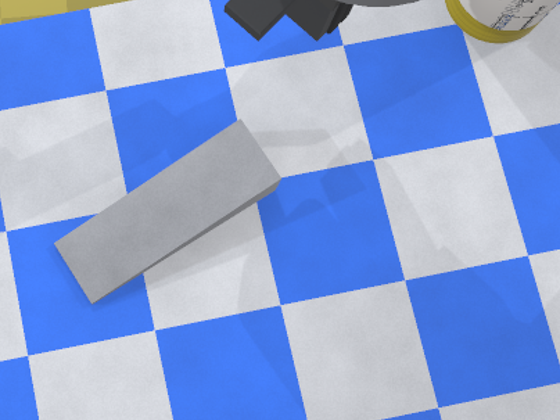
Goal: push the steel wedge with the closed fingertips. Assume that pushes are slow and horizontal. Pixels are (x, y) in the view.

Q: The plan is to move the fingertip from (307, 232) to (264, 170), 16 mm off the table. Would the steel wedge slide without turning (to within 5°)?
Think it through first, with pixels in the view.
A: In the view, it goes mostly up.
The center of mass is at (189, 199). Projected to the push's height, it's at (190, 194).
The push's line passes right of the center of mass.
Pushing up, right of the center of mass, turns it counterclockwise.
Answer: No.
